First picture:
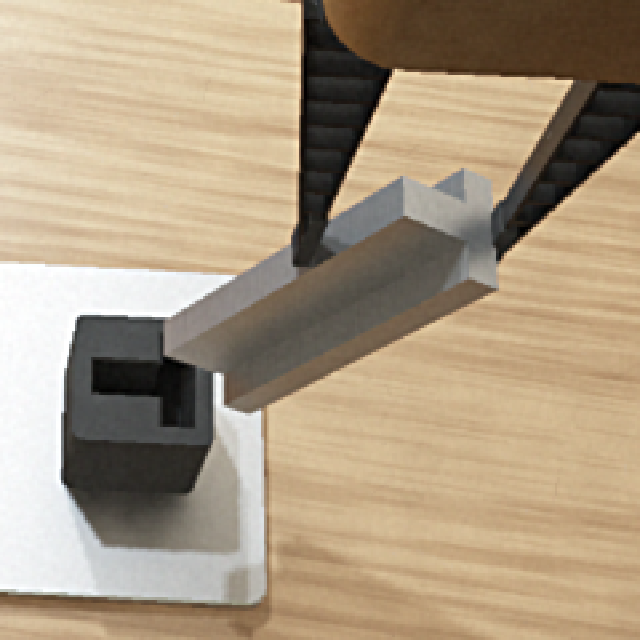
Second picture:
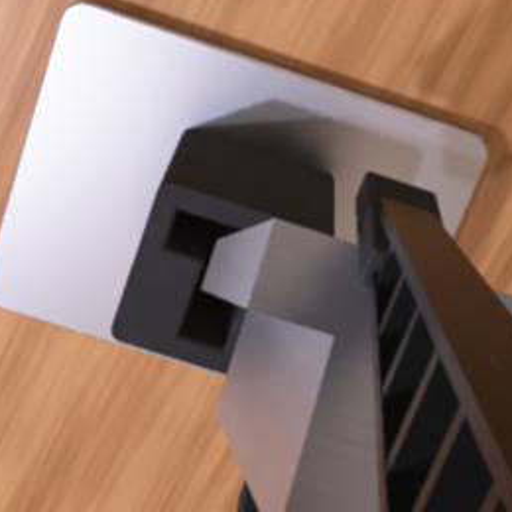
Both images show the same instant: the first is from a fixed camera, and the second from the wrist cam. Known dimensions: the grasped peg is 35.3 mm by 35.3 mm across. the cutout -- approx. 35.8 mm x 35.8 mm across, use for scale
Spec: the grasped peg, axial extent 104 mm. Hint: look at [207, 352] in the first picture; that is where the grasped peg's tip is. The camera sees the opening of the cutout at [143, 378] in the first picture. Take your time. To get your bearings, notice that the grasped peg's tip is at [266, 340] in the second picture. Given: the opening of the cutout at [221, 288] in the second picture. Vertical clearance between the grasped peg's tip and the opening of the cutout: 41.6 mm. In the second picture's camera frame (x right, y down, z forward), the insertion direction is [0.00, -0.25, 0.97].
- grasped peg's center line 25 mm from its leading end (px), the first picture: [258, 323]
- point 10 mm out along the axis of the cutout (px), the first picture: [147, 365]
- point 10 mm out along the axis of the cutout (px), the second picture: [217, 308]
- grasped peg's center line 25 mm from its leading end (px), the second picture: [281, 349]
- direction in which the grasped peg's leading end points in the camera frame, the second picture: [-0.18, 0.23, 0.96]
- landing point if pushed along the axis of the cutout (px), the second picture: [277, 253]
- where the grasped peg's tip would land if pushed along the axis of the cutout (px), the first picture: [186, 408]
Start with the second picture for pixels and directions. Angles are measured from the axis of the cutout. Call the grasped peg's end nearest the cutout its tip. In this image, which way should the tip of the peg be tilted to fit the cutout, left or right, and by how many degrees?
Right, 5.7 degrees
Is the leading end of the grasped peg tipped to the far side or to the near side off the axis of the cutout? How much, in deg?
29.2° to the far side
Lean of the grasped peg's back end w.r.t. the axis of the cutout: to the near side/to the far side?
near side
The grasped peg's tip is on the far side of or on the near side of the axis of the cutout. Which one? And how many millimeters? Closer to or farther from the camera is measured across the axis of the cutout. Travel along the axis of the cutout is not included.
13 mm to the near side
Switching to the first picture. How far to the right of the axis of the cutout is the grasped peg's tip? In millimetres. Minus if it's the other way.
17
